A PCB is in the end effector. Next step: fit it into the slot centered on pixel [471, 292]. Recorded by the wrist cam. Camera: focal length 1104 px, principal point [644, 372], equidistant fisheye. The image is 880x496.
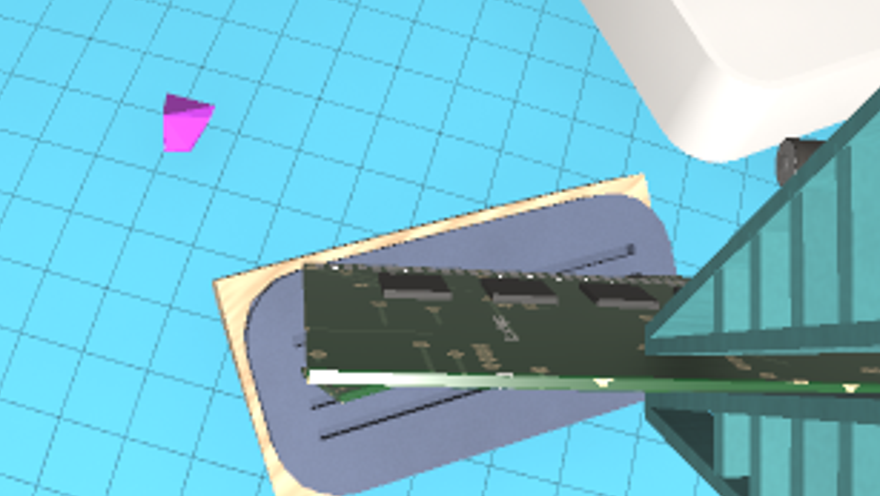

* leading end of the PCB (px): [568, 279]
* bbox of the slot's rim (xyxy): [296, 244, 632, 346]
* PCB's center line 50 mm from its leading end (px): [679, 381]
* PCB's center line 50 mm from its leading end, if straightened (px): [738, 287]
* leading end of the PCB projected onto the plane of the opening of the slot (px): [440, 273]
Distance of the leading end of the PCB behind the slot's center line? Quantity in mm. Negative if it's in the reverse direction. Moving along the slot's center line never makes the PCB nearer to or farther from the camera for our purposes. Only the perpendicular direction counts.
-7.1
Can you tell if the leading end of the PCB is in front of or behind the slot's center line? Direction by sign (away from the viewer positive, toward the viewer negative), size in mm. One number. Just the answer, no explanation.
-7.1
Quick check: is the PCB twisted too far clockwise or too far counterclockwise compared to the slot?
clockwise
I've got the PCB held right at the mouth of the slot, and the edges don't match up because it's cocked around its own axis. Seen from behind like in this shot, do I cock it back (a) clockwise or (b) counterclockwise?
b
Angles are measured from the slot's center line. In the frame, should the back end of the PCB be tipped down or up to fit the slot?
up
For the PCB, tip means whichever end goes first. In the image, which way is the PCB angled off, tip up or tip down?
Tip up
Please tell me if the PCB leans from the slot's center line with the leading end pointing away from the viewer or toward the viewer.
away
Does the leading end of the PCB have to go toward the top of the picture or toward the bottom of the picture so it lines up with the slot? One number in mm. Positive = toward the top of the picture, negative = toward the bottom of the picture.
-3.5
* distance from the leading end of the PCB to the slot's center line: 7.9 mm
